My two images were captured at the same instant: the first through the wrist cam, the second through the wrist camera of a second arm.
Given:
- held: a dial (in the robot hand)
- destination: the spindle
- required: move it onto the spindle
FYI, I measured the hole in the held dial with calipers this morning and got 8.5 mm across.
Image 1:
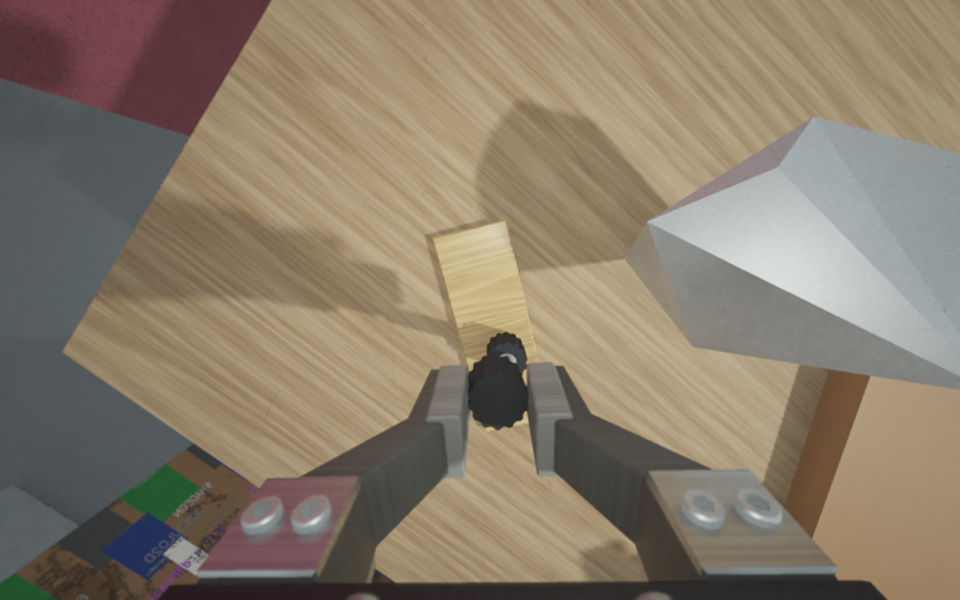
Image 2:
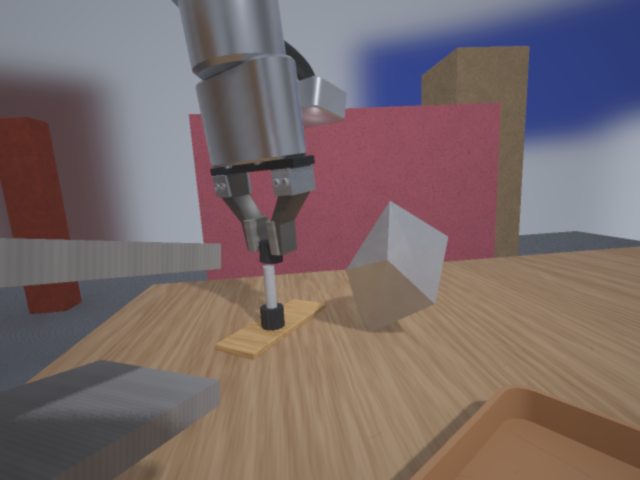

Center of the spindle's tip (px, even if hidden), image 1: (510, 397)
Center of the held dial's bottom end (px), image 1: (494, 379)
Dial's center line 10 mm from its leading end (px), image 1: (497, 392)
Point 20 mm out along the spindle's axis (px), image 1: (514, 431)
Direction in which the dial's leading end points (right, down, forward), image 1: [-0.04, -0.18, 0.98]
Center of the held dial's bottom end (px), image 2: (271, 261)
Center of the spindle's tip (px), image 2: (268, 266)
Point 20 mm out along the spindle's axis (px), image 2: (266, 240)
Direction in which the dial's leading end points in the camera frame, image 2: [-0.01, 0.98, 0.21]
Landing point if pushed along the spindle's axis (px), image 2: (271, 263)
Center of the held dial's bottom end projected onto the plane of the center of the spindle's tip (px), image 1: (494, 377)

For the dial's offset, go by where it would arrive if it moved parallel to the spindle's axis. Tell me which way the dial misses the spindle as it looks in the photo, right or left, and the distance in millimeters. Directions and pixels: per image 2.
Right, 2 millimeters

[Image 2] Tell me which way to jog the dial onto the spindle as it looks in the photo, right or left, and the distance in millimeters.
Left, 2 millimeters

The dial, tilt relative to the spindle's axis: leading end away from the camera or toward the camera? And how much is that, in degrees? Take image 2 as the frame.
2.2° away

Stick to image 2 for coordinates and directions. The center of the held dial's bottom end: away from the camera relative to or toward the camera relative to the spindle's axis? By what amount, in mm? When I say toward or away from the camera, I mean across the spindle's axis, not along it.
9 mm away

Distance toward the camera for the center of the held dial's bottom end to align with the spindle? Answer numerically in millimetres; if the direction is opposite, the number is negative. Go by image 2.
9

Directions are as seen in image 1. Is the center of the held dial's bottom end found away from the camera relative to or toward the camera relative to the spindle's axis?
Toward

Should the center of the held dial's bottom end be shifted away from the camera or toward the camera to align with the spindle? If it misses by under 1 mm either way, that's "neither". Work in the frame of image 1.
Away
